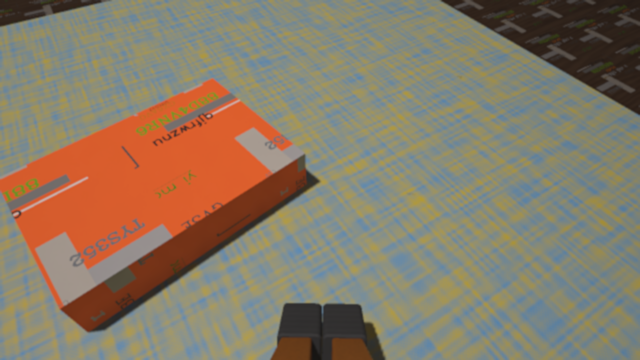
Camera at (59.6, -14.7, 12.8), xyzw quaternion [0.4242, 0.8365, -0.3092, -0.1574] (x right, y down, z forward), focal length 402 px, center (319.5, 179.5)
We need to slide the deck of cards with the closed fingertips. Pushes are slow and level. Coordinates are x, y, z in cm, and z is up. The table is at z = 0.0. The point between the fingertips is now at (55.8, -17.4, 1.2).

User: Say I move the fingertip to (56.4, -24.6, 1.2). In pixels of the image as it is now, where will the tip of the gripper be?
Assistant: (148, 212)

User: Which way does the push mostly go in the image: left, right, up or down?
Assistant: left

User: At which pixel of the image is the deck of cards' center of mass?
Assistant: (161, 181)

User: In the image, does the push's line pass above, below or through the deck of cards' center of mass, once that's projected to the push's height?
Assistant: Below it

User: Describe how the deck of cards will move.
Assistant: It slides, and turns clockwise by about 25° (seen from above).

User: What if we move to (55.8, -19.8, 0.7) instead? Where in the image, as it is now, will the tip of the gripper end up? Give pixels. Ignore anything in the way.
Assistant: (261, 279)

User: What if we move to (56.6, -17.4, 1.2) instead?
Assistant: (306, 338)
